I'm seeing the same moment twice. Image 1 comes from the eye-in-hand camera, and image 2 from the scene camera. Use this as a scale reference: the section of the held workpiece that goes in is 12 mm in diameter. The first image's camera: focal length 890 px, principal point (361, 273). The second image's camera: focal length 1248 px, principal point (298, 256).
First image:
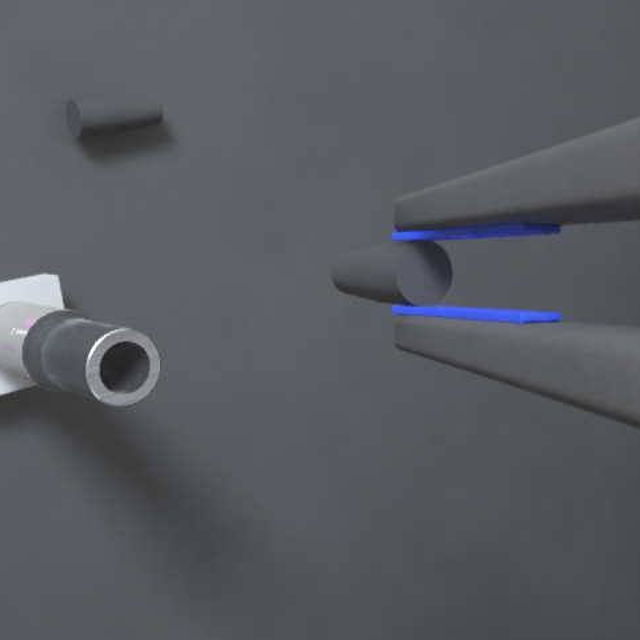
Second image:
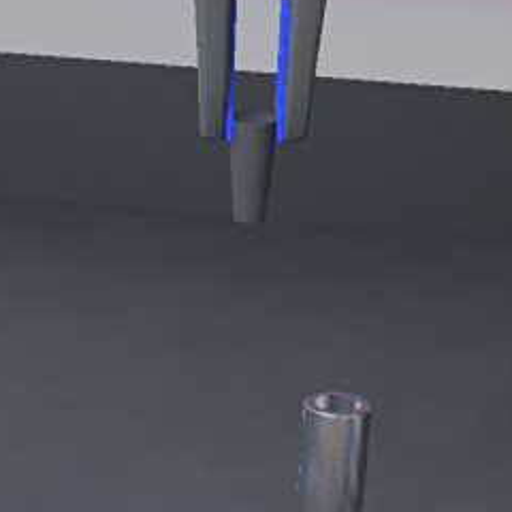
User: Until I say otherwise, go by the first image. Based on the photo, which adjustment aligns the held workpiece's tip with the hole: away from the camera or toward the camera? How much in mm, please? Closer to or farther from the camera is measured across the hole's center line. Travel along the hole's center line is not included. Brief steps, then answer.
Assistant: The first image: leading end at (349, 273), hole at (125, 367)
The second image: leading end at (249, 217), hole at (337, 403)
Let g be the gap along the axis, d the offset away from the first image's camera, and s the offset downward in the first image
s ≈ -28.4 mm
In the first image it looks 39.2 mm out along the axis: 0.41 g + 0.9 d + 0.15 s = 39.2
In the second image it looks 50.6 mm out along the axis: 0.93 g + 0.36 d + 0.01 s = 50.6
Solving: g = 43.7 mm, d = 28.4 mm
Final answer: Toward, 28.4 mm

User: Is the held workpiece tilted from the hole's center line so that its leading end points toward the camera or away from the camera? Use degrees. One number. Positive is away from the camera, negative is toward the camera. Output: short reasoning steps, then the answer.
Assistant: If it were straight, the held workpiece would be seen about 37° from end-on
It's seen about 28° from end-on
Its back end leans 37 - 28 = 9° toward the camera, so its leading end points away from the camera
Final answer: 9

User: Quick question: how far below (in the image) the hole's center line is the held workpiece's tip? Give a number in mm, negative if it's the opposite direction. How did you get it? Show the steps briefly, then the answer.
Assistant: Leading end at (349, 273), hole at (125, 367)
Gap along the axis ≈ 43.7 mm
Pushed straight in, it lands at (247, 268)
Its miss has a component of 116.2 px up in the image
Scale that way ≈ 4.09 px/mm
Offset = 116.2 / 4.09 = 28.4 mm
Final answer: -28.4
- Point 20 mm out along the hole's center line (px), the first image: (162, 378)
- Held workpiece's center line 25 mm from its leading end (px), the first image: (411, 273)
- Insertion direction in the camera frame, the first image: [-0.61, -0.03, 0.79]
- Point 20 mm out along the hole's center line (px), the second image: (343, 333)
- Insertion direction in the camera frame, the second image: [-0.07, 0.97, 0.25]
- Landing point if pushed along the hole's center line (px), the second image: (241, 361)

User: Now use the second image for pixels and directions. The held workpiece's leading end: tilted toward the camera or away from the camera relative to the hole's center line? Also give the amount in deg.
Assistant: Away, 9°

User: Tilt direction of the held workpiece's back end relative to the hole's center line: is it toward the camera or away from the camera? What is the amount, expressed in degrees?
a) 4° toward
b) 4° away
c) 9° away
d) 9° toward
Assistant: d

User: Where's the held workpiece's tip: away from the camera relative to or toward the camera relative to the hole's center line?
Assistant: Away
